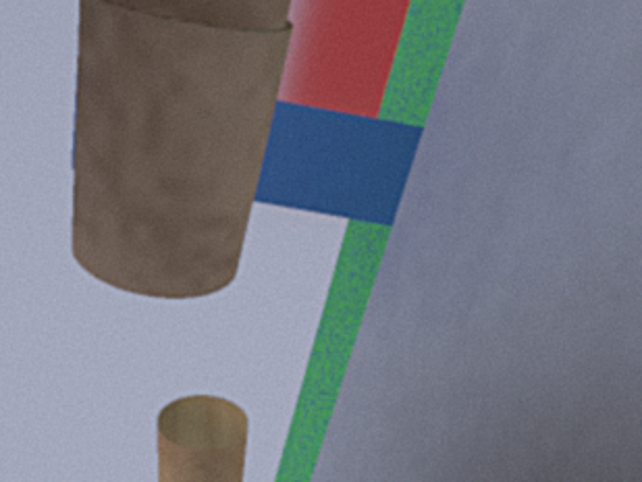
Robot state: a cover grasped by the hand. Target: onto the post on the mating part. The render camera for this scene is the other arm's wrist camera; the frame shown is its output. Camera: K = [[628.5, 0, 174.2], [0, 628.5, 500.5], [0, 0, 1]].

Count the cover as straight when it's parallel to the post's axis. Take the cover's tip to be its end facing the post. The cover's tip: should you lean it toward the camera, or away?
toward
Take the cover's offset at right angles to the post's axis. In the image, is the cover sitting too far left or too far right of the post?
Left
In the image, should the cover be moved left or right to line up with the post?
Right
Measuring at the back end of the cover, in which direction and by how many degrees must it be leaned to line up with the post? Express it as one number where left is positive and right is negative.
+9°
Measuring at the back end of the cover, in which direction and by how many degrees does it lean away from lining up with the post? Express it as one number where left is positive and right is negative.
-9°
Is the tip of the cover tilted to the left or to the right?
The tip is tilted to the left.
